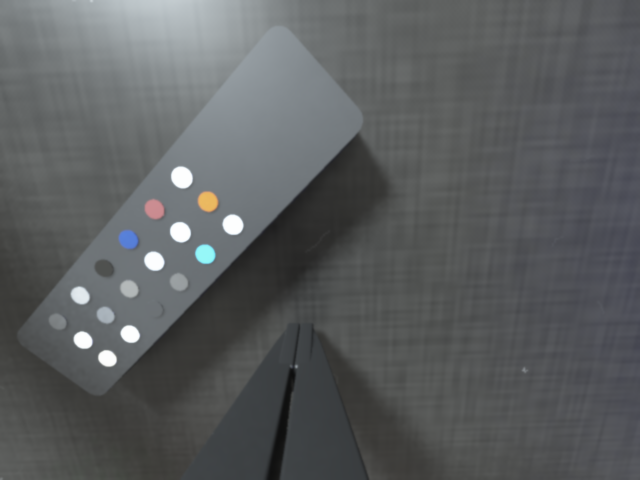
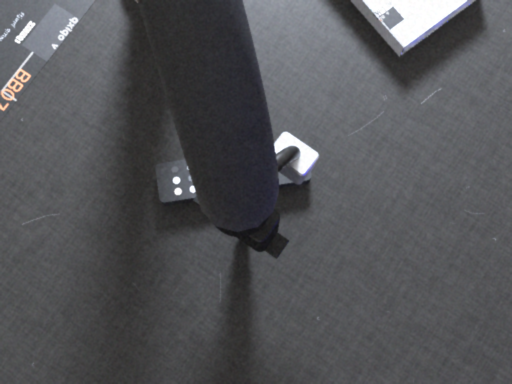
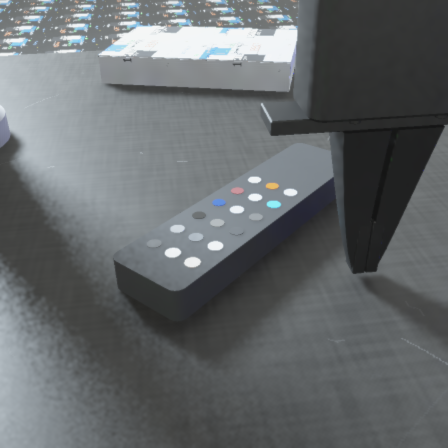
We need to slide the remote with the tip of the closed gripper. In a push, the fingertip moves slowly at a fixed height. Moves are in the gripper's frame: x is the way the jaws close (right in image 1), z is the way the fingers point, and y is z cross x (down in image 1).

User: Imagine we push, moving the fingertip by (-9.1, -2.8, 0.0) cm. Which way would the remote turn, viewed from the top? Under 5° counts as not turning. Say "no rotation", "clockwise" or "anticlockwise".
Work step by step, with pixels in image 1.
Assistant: The push goes from (300, 333) to (93, 280).
In image 1, it goes mostly left.
The center of mass is at (186, 235). Projected to the push's height, it's at (191, 233).
The push's line passes below the center of mass.
Pushing left, below the center of mass, turns it clockwise.
Answer: clockwise
